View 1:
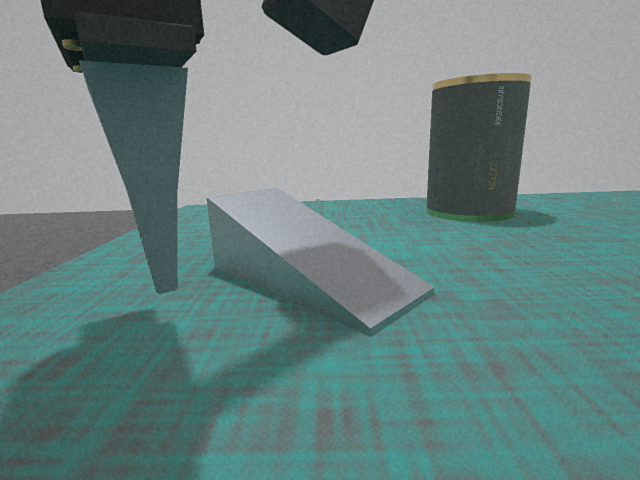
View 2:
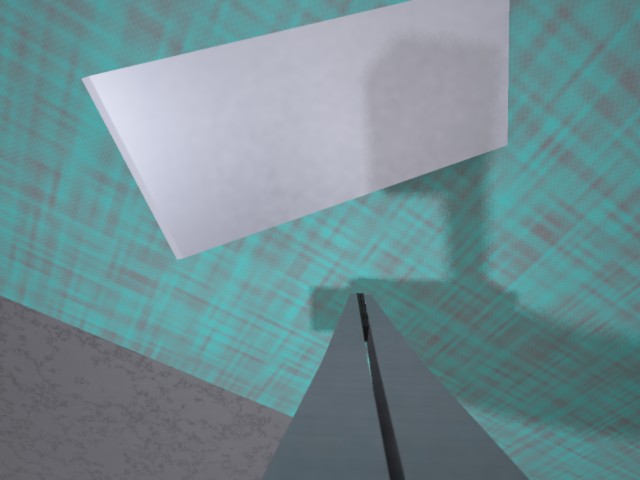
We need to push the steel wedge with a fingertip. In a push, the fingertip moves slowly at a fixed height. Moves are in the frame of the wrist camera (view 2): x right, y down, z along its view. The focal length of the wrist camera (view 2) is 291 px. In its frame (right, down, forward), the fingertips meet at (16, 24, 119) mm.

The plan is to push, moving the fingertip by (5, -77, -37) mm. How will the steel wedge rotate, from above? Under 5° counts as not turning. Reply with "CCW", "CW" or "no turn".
CCW

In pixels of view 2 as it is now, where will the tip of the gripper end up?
(393, 54)

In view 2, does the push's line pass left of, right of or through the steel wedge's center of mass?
Right of it
